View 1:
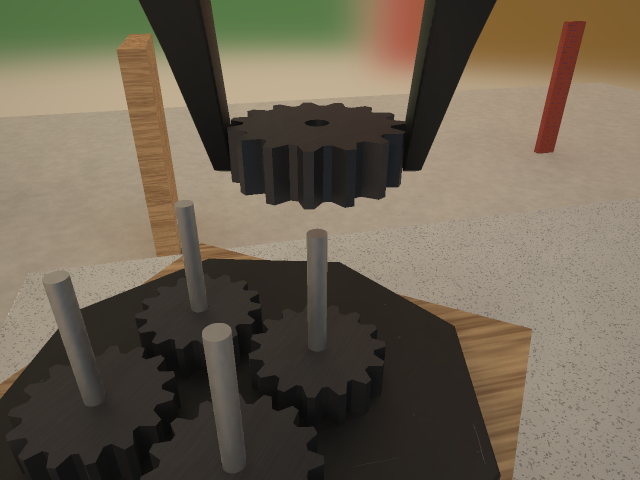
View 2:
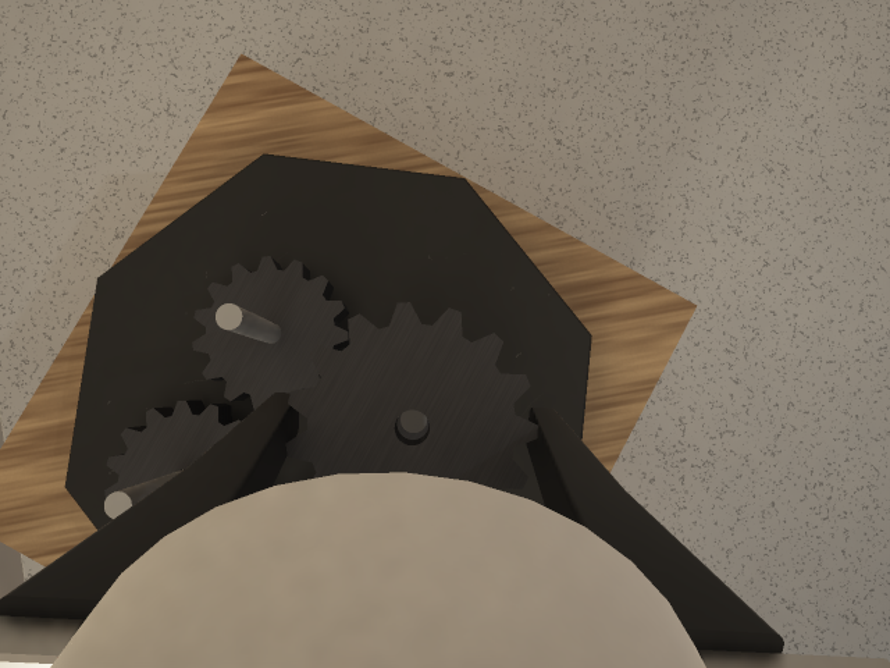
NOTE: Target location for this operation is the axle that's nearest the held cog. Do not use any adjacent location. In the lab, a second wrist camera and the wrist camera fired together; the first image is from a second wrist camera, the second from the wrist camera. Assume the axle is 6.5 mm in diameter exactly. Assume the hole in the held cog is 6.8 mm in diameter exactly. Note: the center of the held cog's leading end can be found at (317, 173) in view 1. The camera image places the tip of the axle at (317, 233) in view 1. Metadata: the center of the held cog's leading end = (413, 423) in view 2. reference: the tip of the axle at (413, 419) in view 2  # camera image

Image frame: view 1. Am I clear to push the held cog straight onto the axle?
Yes. It's lined up and straight, so slide it straight on.
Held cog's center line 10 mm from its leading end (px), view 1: (316, 139)
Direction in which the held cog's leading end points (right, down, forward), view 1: [0.00, 0.87, 0.50]
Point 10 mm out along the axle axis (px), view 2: (413, 421)
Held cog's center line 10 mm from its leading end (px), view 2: (412, 426)
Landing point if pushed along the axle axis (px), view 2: (413, 419)
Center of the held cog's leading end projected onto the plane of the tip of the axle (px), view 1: (317, 233)
